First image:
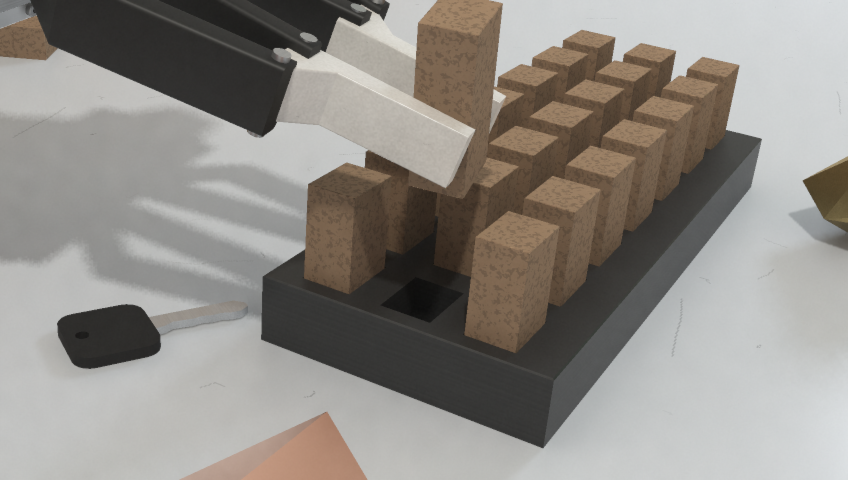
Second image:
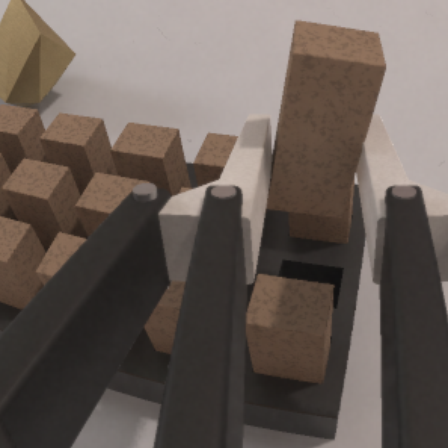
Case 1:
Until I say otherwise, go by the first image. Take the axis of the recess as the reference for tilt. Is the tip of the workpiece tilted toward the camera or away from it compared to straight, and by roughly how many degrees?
Away from the camera, 10°
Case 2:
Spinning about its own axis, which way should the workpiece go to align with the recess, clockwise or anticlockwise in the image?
It should go clockwise.
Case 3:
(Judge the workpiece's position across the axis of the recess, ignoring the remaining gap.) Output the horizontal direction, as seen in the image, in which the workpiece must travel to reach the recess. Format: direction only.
left
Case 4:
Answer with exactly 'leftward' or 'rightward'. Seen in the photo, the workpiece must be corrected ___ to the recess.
leftward
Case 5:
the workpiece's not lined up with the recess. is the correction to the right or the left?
to the left
